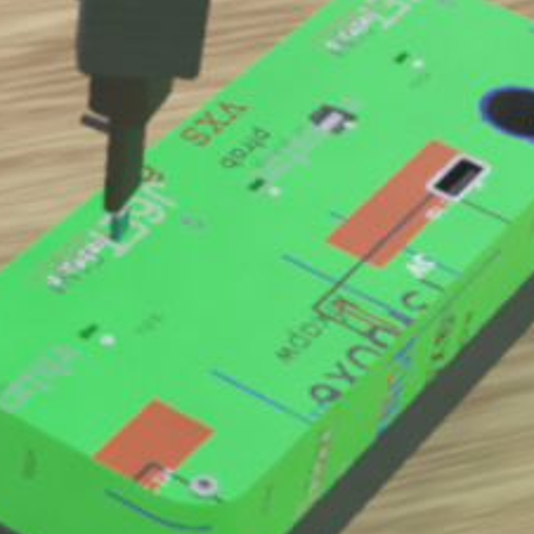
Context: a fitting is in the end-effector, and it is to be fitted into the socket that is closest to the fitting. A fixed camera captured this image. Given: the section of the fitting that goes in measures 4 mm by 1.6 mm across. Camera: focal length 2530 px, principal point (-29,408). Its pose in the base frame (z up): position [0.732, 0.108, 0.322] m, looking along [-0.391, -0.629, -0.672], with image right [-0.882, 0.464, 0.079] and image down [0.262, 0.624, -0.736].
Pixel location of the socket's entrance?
(88,331)

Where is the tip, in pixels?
(119,234)

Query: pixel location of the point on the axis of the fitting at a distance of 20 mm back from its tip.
(126,143)

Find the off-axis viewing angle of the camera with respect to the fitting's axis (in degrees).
46

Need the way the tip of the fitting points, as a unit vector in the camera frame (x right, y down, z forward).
[-0.02, 0.67, 0.74]

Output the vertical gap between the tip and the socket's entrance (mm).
22.5

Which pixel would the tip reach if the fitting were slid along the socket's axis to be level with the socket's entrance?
(103,338)

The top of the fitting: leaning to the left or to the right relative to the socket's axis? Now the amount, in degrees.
3° left

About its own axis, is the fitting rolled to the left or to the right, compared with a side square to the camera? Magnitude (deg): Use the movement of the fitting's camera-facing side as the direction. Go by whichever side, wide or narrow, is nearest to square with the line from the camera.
Unclear from this view: somewhere between 41° left and 5° left. I'd look again from closer, or from another side.

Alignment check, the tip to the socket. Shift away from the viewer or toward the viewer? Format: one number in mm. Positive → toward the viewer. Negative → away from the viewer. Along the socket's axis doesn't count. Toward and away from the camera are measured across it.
-1.4

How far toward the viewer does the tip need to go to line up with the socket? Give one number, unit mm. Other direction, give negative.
-1.4

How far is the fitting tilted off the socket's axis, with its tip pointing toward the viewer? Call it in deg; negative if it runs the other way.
-6

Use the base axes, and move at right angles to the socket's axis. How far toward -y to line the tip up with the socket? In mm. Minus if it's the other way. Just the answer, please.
2.7

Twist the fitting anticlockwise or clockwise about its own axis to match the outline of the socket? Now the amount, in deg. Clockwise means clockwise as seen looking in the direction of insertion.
Unclear from this view: probably between 19° clockwise and 17° anticlockwise. I'd look again from closer, or from another side.

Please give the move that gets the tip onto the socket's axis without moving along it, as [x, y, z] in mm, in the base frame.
[1.4, -2.7, 0.0]

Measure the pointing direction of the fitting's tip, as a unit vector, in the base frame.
[-0.10, -0.05, -0.99]
